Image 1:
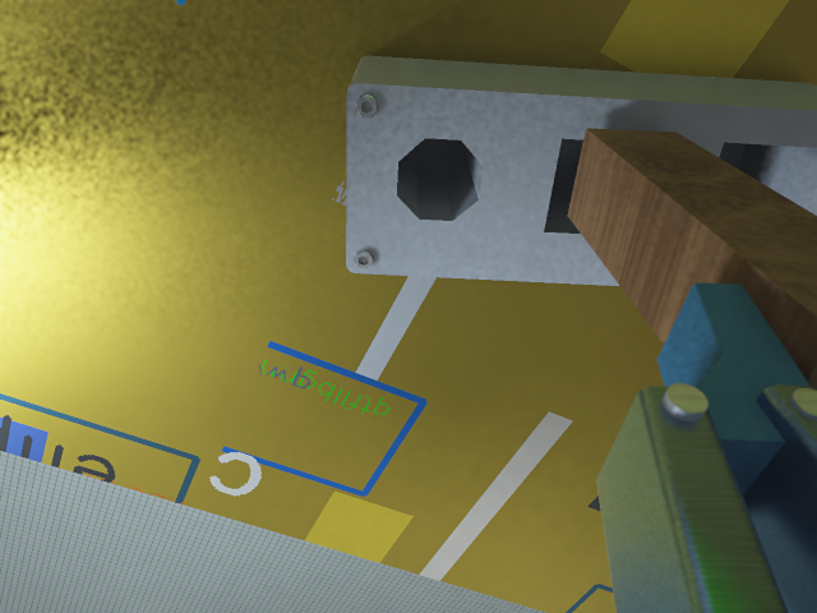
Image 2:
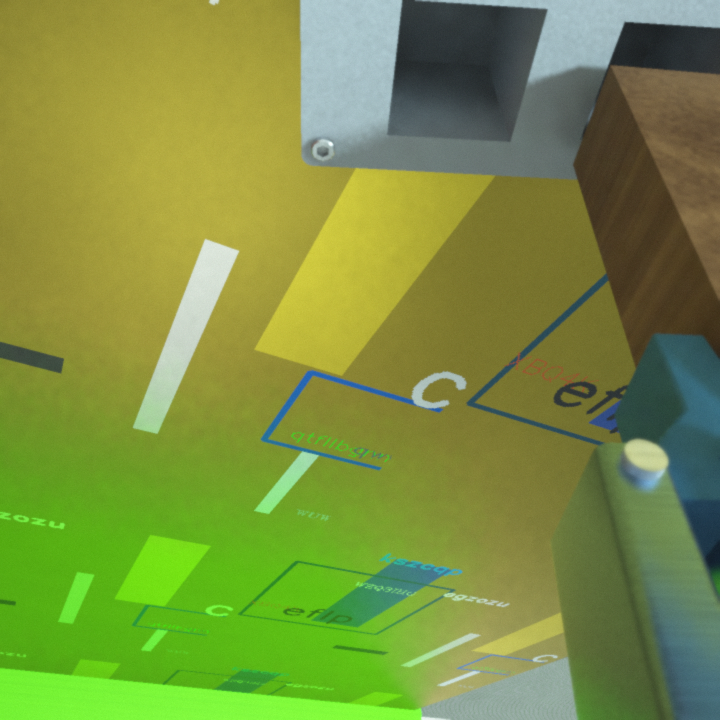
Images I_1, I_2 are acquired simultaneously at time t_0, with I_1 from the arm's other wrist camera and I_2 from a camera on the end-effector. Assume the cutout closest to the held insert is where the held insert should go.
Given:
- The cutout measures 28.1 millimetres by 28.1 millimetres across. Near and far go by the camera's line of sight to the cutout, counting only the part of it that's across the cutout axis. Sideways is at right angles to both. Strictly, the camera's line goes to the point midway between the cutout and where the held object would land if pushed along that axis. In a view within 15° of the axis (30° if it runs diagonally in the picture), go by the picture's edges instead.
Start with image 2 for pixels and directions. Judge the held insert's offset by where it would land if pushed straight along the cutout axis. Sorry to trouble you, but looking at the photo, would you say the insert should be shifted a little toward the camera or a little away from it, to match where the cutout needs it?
toward
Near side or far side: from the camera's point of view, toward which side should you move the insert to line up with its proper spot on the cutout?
Near side
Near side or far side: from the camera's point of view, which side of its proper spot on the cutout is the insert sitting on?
Far side
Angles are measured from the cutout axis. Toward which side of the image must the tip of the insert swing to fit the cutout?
Left
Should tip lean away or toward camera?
toward
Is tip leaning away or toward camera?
away
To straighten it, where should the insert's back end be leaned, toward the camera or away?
It should be leaned away from the camera.
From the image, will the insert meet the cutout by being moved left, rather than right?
No
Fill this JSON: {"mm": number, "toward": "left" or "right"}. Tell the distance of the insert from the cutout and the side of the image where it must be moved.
{"mm": 6.3, "toward": "right"}
